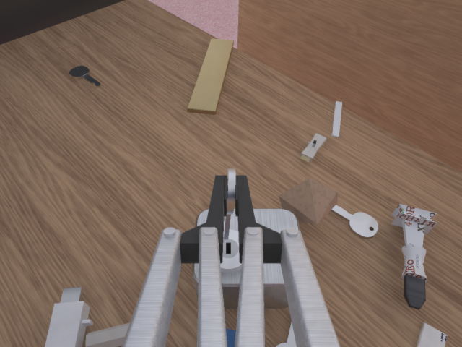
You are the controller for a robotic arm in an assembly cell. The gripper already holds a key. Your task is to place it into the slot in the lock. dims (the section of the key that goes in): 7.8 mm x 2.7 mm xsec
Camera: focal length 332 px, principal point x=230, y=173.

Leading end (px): x=225, y=237
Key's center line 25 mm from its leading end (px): x=228, y=212
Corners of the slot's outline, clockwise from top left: x=225, y=242, x=230, y=242, x=230, y=254, x=225, y=254
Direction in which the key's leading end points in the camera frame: [-0.07, 0.70, 0.71]
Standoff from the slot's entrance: 14.3 mm
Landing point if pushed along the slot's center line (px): x=225, y=247
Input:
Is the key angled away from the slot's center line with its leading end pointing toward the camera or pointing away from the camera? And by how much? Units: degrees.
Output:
Toward, 6°
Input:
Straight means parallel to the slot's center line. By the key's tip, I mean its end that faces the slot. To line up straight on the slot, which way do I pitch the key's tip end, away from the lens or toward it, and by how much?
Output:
Away from the lens, 6°
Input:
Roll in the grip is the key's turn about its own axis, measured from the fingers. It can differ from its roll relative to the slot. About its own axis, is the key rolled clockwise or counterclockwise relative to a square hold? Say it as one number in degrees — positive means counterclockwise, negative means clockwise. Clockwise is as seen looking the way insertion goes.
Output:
0
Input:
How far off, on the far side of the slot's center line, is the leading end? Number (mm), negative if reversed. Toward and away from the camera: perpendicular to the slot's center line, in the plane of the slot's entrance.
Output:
0.6
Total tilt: 7°
